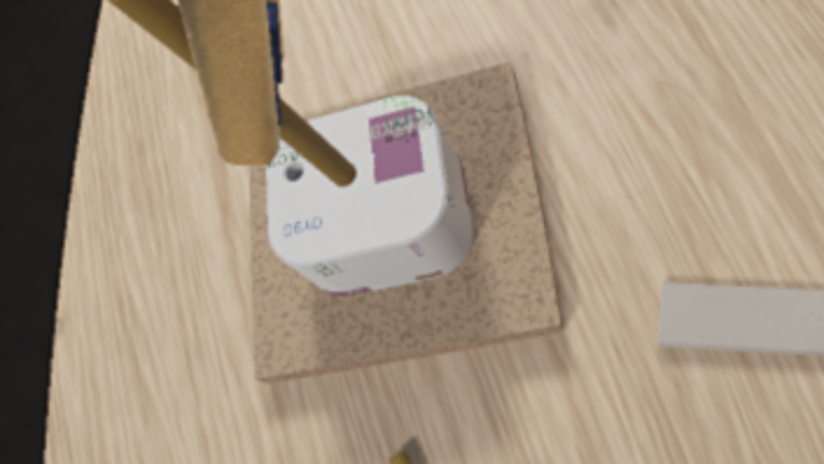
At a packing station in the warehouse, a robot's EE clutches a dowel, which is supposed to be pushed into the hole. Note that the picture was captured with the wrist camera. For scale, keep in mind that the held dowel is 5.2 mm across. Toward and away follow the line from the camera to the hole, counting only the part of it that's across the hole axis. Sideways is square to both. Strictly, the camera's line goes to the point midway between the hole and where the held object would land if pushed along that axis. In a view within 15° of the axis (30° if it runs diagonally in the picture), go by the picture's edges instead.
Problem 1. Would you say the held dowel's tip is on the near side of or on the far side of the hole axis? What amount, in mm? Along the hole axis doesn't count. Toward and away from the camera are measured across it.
near side, 42 mm

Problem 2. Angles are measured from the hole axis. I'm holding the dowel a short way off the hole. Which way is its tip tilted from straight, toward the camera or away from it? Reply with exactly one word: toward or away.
away

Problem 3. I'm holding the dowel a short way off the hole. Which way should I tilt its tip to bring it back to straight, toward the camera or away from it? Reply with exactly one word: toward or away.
toward

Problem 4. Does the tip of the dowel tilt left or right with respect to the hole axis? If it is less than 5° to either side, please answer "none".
none

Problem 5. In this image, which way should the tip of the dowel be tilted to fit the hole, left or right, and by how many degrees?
Left, 3.3 degrees
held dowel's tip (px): (344, 174)
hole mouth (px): (293, 171)
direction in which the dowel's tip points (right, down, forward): [0.42, 0.21, 0.88]
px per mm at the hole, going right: 3.8
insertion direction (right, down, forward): [0.41, 0.29, 0.86]
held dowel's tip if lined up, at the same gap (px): (206, 89)
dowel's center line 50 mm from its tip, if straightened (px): (200, 22)
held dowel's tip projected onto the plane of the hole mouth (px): (416, 253)
